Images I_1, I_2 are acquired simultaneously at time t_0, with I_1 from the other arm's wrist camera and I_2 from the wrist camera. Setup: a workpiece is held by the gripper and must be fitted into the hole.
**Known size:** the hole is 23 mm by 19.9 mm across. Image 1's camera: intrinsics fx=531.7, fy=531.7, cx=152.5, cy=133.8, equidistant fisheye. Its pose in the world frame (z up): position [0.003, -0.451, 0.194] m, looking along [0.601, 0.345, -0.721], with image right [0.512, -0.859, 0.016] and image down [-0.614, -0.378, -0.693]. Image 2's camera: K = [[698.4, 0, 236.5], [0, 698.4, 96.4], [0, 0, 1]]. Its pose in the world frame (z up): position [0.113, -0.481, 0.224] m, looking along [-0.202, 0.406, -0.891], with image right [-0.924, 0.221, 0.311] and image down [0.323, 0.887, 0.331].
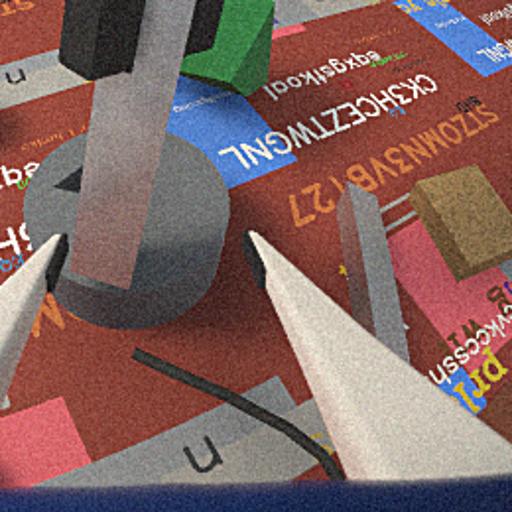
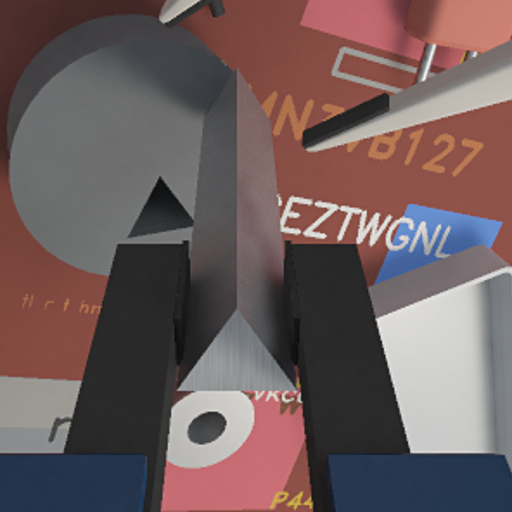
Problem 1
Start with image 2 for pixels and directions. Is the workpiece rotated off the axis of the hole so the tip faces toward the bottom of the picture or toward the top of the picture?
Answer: up

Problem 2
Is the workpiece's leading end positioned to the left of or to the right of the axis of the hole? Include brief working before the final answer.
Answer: Tip at [236, 103], hole at [161, 213]
Gap along the axis ≈ 4.7 mm
Pushed straight in, it lands at [232, 98]
Its miss has a component of 73.3 px to the right
Scale that way ≈ 3.15 px/mm
Offset = 73.3 / 3.15 = 23.3 mm
So: right

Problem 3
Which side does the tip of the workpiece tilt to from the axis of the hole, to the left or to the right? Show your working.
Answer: Tip at [236, 103]
50 mm back along its center line: [236, 191]
If it were straight, that would be at [302, 174]
The difference has a component of 62.4 px to the left
At about 4.02 px/mm, that's 62.4 / 4.02 = 15.5 mm
Its back end leans asin(15.5 / 50) = 18° that way, so its tip points to the right
So: right

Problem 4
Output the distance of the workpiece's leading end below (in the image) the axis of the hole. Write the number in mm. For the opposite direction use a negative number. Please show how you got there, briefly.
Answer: Tip at [236, 103], hole at [161, 213]
Gap along the axis ≈ 4.7 mm
Pushed straight in, it lands at [232, 98]
Its miss has a component of 105.7 px toward the top of the picture
Scale that way ≈ 2.93 px/mm
Offset = 105.7 / 2.93 = 36.1 mm
So: -36.1

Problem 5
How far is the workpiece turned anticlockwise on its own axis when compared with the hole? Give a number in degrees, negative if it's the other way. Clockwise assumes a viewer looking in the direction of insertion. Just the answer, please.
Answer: 0
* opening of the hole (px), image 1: [86, 180]
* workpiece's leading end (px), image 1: [103, 269]
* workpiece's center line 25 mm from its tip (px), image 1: [114, 212]
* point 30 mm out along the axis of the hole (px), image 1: [79, 126]
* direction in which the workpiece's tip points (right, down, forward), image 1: [-0.18, 0.85, 0.50]
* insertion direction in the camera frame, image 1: [-0.02, 0.69, 0.72]
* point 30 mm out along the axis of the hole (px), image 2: [185, 265]
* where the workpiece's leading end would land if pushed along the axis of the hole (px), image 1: [104, 275]
